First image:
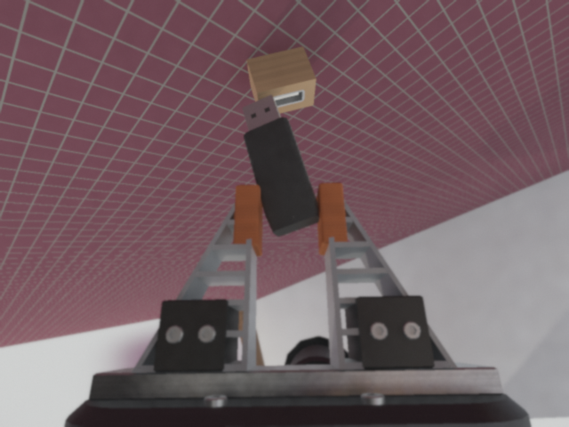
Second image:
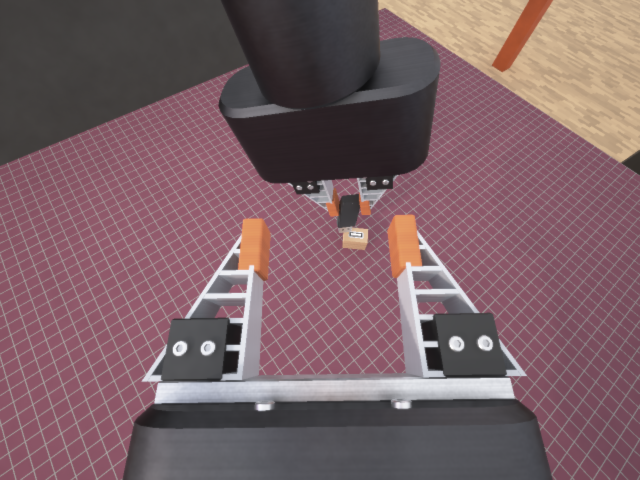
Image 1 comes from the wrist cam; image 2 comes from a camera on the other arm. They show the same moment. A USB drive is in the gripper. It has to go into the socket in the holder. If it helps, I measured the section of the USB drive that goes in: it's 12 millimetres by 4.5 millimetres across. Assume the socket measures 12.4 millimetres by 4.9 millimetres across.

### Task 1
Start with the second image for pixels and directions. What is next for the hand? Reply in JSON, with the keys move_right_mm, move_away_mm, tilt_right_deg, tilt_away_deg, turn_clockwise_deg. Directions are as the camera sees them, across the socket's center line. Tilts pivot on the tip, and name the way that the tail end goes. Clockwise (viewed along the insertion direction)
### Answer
{"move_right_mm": 11.4, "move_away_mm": -0.7, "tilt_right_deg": 1, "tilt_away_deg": -2, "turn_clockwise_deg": 15}
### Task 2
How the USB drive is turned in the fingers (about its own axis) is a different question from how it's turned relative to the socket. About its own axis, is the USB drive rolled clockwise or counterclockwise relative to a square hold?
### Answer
counterclockwise
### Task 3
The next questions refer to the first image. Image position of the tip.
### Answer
[258, 104]
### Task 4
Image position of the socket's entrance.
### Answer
[286, 99]
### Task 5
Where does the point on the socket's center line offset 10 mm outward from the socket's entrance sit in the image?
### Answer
[294, 120]
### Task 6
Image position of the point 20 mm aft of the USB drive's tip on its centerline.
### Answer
[272, 148]
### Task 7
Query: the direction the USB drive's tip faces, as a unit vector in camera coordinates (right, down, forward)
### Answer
[-0.27, -0.89, 0.37]
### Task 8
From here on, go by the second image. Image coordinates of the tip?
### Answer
[344, 230]
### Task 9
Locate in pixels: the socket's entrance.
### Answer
[356, 234]
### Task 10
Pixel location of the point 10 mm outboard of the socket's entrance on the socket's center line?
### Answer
[357, 229]
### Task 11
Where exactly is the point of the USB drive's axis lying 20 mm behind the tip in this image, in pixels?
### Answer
[347, 218]
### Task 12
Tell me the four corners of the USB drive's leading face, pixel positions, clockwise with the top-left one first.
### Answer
[337, 229], [350, 227], [351, 231], [338, 233]
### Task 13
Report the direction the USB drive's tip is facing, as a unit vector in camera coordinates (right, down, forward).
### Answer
[-0.04, 0.47, 0.88]
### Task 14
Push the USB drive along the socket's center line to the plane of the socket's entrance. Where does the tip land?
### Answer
[344, 231]
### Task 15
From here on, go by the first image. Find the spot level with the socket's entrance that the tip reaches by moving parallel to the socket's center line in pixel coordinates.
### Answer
[257, 101]
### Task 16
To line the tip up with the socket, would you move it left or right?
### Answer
right
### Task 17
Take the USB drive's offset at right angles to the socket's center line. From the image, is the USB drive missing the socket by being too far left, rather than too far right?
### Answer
Yes
